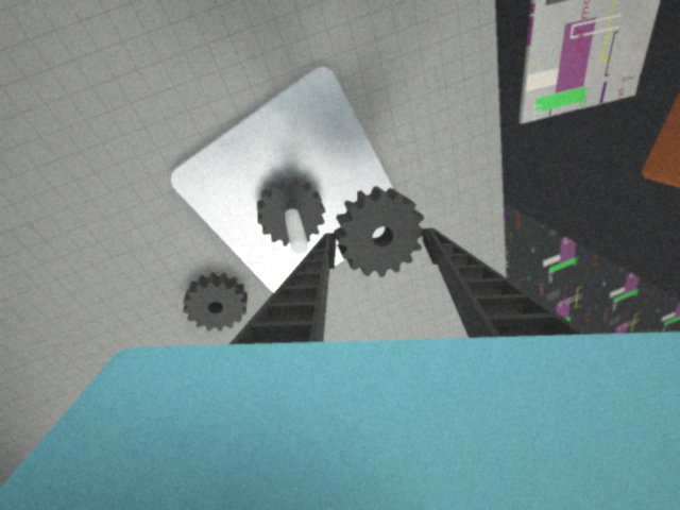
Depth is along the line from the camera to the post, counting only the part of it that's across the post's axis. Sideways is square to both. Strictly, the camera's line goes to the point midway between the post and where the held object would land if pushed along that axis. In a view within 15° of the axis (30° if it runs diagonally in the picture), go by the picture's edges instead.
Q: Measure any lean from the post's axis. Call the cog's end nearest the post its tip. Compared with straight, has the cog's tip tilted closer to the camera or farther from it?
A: Farther from the camera.

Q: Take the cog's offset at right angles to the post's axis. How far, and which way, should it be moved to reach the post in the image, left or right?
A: 38.5 mm left

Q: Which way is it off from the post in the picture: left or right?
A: Right
